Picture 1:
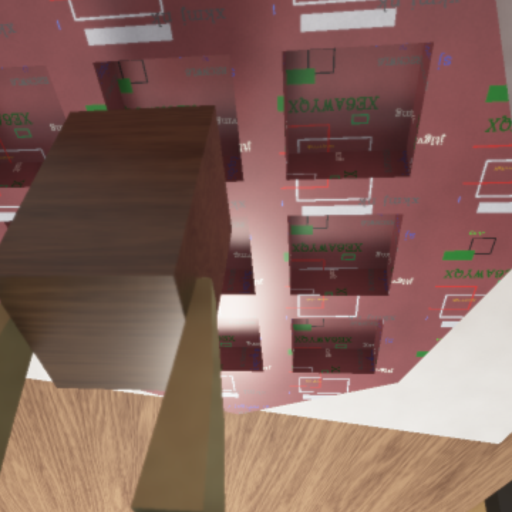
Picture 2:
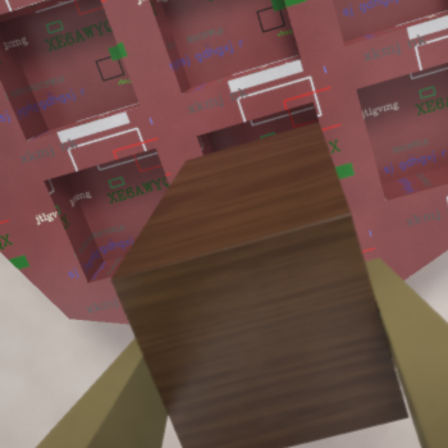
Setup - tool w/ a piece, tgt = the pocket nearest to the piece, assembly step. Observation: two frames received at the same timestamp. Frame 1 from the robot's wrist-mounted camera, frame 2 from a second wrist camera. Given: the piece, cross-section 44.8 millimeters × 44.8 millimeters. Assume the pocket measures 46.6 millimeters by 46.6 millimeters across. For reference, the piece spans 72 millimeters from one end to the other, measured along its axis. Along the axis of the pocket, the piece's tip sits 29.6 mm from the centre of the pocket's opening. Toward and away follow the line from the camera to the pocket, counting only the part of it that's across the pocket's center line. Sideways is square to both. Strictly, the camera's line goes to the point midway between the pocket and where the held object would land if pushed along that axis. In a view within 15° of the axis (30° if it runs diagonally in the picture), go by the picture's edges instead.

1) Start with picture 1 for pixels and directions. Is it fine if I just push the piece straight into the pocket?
Yes. It's lined up and straight, so push it straight in.
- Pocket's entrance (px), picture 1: [174, 126]
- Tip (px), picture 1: [158, 175]
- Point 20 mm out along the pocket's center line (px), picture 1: [164, 158]
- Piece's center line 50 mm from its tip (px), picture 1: [124, 281]
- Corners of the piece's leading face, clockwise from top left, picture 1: [70, 111], [215, 104], [232, 228], [113, 230]
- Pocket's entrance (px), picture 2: [272, 174]
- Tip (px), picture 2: [272, 203]
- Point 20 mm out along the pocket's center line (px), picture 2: [271, 193]
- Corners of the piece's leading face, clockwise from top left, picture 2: [185, 160], [319, 121], [354, 245], [228, 279]
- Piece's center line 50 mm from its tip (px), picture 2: [268, 287]
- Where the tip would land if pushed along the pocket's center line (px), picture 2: [273, 174]
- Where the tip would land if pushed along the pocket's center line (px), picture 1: [173, 126]
